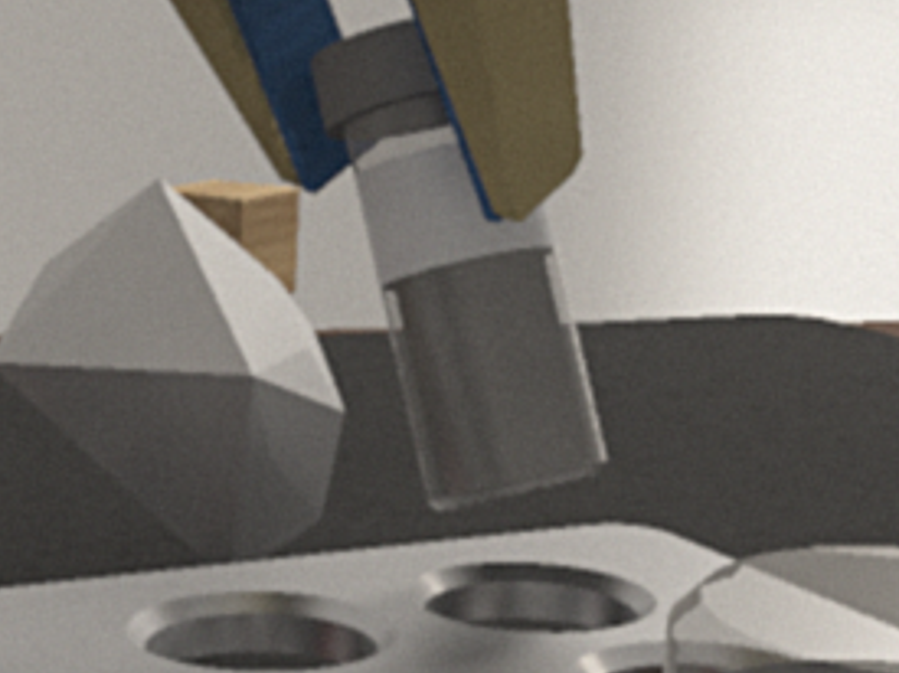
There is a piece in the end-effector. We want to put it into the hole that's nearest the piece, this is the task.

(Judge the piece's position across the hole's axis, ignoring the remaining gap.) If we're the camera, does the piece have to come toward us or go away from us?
toward us
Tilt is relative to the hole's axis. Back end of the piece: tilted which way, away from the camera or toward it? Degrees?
Away from the camera, 14°
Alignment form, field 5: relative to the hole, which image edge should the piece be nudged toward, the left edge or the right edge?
Right edge
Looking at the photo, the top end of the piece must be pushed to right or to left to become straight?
right
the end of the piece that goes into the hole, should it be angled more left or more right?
left
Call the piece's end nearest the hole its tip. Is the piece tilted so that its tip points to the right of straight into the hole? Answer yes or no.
yes
